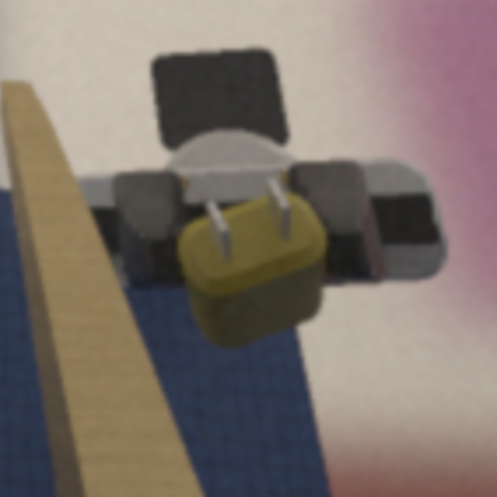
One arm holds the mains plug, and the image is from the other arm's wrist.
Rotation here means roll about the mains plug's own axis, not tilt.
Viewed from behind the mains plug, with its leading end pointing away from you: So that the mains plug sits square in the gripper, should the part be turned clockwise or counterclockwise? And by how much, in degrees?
counterclockwise, 18 degrees
